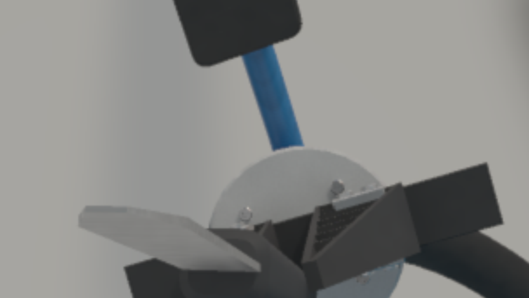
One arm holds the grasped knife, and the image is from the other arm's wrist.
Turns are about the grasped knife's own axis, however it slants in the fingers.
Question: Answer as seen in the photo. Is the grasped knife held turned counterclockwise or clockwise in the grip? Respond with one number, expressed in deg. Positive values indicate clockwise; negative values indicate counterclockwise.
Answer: 17.1

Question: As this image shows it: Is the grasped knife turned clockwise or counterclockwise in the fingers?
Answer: clockwise

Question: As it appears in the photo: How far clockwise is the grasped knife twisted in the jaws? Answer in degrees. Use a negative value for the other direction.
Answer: 17.1

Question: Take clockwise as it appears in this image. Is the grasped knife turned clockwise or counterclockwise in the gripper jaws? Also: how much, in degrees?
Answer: clockwise, 17.1°
